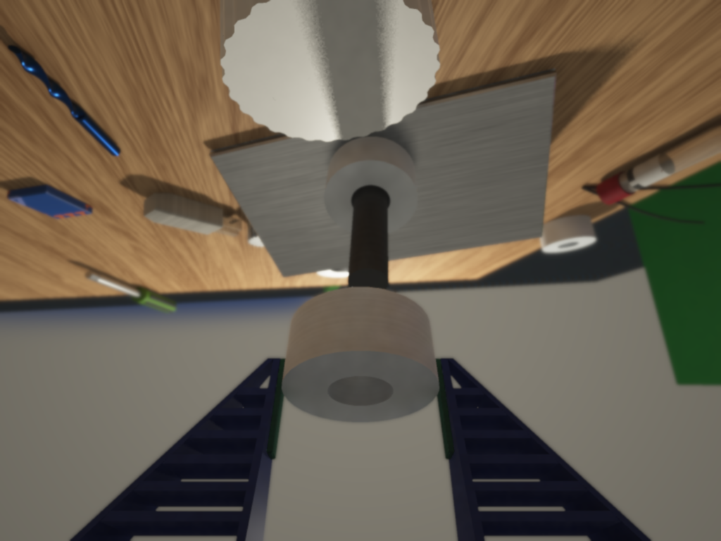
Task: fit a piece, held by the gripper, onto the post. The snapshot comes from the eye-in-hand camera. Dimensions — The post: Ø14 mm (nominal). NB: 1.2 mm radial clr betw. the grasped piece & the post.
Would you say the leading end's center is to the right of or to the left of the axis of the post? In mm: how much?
left, 1.8 mm

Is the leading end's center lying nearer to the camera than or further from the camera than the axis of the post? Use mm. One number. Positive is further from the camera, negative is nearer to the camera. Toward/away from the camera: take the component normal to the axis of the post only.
-9.2

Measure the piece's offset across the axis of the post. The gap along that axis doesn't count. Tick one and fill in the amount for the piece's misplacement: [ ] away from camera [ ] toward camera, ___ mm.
Toward camera, 9.2 mm

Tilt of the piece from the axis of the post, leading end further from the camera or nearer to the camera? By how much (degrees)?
0 degrees
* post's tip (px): (368, 282)
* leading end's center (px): (360, 331)
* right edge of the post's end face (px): (388, 283)
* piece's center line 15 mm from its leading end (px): (360, 380)
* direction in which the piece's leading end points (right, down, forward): [0.00, -0.74, 0.68]
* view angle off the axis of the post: 49 degrees
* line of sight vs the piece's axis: 56 degrees
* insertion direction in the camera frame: [0.04, -0.74, 0.68]
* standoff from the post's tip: 25.8 mm
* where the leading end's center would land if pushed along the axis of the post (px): (363, 263)
